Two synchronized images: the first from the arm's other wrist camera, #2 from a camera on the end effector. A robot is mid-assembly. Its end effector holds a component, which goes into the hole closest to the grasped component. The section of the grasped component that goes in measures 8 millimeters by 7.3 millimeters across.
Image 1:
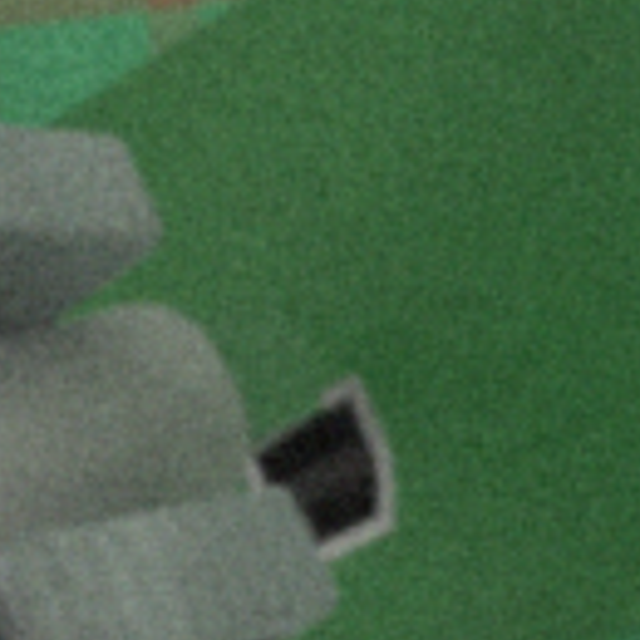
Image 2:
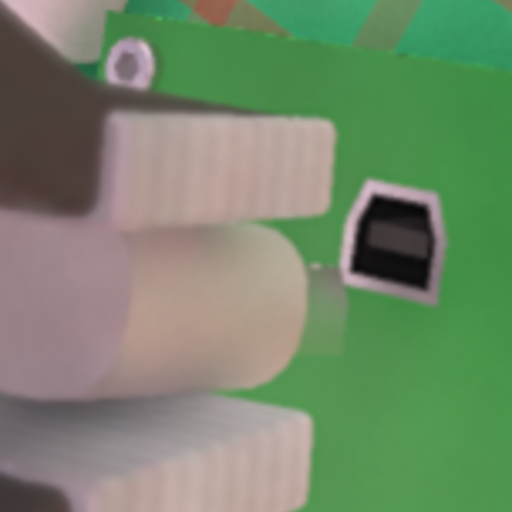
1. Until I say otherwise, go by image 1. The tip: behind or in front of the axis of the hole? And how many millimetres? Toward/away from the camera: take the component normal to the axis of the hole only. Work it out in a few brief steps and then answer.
Image 1: tip at (263, 379), hole at (321, 477)
Image 2: tip at (308, 305), hole at (394, 240)
Let g be the gap along the axis, d the offset away from image 1's camera, and s the offset downward in image 1
s ≈ -6.7 mm
In image 1 it looks 2.5 mm out along the axis: 0.53 g + 0.85 d + 0.04 s = 2.5
In image 2 it looks 8.1 mm out along the axis: 0.51 g - 0.71 d - 0.48 s = 8.1
Solving: g = 7.6 mm, d = -1.5 mm
Answer: 1.5 mm in front
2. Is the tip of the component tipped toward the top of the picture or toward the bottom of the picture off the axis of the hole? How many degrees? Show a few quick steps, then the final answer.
Tip at (263, 379)
20 mm back along its center line: (56, 458)
If it were straight, that would be at (51, 400)
The difference has a component of 58.2 px toward the bottom of the picture
At about 19.26 px/mm, that's 58.2 / 19.26 = 3.0 mm
Its back end leans asin(3.0 / 20) = 9° that way, so its tip points toward the top of the picture
Answer: 9° up
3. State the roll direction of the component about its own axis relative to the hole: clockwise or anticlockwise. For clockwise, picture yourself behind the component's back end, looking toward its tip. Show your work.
Across its tip, its midline runs from (234, 329) to (292, 430)
Matched to the hole, that would run from (237, 327) to (289, 432)
So it's rolled about 5° anticlockwise
Answer: anticlockwise
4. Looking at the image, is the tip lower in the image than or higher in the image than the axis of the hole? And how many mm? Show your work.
Tip at (263, 379), hole at (321, 477)
Gap along the axis ≈ 7.6 mm
Pushed straight in, it lands at (326, 373)
Its miss has a component of 102.5 px toward the top of the picture
Scale that way ≈ 15.26 px/mm
Offset = 102.5 / 15.26 = 6.7 mm
Answer: 6.7 mm higher
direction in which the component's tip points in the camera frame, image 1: [0.40, -0.09, 0.91]
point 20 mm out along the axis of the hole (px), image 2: (264, 256)
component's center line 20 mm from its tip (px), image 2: (174, 301)
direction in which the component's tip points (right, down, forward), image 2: [0.34, 0.19, 0.92]
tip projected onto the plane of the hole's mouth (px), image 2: (354, 296)
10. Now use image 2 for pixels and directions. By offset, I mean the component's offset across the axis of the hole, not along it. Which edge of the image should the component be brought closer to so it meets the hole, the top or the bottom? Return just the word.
top
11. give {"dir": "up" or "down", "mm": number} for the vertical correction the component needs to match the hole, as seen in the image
{"dir": "up", "mm": 4.6}
